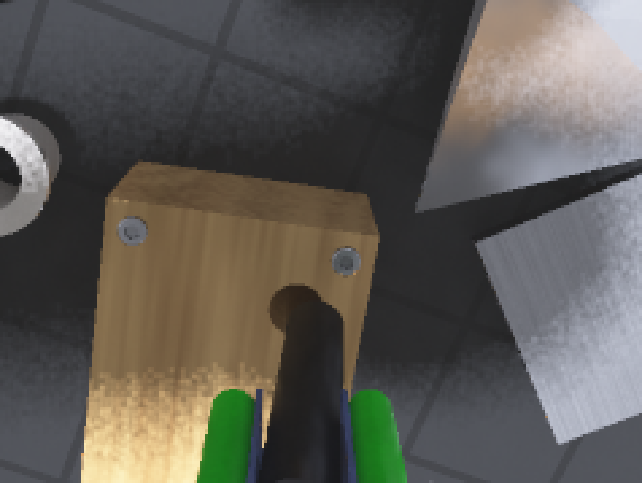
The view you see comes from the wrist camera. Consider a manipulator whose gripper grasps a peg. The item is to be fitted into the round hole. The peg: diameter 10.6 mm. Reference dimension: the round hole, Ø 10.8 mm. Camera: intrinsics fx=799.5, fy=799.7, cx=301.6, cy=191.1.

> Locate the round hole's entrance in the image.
(296,310)
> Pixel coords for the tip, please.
(315,325)
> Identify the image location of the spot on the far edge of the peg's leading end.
(316,347)
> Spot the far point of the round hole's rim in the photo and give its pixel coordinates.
(297,335)
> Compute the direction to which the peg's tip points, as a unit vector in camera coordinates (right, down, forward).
[0.06, -0.26, 0.96]
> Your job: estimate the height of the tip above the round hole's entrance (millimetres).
7.4 mm
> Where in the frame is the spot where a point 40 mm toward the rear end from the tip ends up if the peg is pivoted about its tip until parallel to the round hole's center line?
(321,450)
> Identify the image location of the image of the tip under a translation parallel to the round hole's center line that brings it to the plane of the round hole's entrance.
(315,309)
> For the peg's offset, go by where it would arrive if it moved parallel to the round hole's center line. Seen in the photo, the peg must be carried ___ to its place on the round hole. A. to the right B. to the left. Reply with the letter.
B
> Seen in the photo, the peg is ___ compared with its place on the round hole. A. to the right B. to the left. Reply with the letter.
A
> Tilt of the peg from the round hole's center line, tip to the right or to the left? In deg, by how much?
right, 4°
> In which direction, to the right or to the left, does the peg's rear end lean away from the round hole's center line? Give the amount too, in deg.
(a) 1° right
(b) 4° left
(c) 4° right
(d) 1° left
b
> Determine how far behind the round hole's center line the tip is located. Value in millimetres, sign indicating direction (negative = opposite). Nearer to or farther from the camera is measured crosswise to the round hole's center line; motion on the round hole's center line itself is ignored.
-0.2
